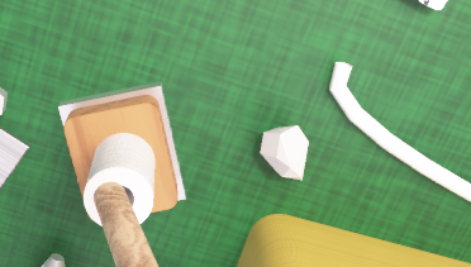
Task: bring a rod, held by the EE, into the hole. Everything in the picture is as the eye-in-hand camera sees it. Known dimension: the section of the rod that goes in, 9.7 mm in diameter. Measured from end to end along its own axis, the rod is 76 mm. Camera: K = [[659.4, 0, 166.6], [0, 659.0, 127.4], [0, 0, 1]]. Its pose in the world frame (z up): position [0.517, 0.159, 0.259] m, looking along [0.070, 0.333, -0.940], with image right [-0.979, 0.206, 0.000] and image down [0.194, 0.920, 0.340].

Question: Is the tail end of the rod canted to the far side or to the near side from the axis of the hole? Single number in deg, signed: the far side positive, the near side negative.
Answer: 0.8
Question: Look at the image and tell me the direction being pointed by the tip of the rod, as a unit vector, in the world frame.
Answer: [0.25, -0.11, -0.96]
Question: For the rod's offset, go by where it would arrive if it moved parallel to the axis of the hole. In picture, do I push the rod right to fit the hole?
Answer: Yes
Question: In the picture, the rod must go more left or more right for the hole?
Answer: More right
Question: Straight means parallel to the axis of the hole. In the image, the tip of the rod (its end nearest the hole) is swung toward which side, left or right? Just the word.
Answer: left
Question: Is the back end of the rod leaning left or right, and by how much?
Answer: Right, 15.7°
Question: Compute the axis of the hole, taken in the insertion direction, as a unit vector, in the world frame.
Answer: [0.00, 0.00, -1.00]
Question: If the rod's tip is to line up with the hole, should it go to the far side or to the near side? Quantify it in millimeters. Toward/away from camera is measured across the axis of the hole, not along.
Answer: 15 mm to the far side
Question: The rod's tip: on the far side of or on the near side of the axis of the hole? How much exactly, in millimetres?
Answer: 15 mm to the near side
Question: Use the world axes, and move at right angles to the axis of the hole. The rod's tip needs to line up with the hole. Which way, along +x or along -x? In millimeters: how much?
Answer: 3 mm +x
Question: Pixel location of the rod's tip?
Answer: [109, 196]
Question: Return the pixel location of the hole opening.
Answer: [118, 199]
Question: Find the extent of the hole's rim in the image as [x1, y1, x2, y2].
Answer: [102, 185, 134, 213]
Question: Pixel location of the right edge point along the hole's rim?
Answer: [134, 201]
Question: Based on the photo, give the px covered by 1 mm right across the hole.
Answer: 2.9
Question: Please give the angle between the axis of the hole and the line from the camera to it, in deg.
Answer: 26.4
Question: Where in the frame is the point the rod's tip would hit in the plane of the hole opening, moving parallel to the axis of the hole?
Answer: [116, 157]
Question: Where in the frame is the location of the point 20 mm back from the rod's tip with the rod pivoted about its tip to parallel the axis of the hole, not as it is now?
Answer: [103, 228]
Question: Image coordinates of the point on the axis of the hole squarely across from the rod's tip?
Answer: [111, 242]
